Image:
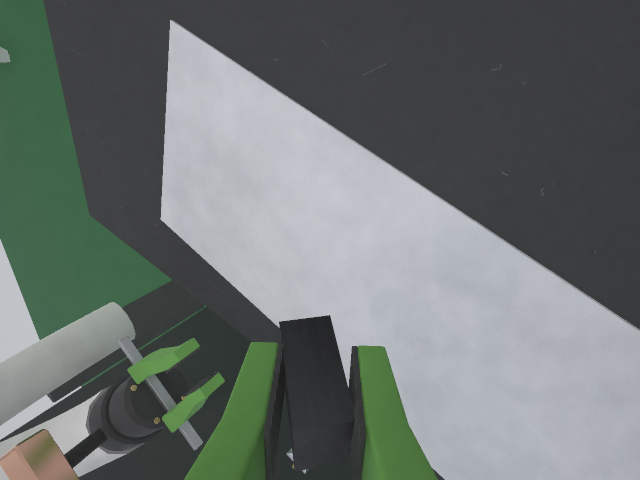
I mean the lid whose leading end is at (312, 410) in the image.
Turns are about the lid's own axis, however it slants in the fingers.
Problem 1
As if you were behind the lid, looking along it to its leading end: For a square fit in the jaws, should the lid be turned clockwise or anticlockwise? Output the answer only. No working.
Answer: Clockwise

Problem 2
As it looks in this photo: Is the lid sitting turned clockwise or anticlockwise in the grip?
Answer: Anticlockwise

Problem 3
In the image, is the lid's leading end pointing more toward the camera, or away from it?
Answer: Away
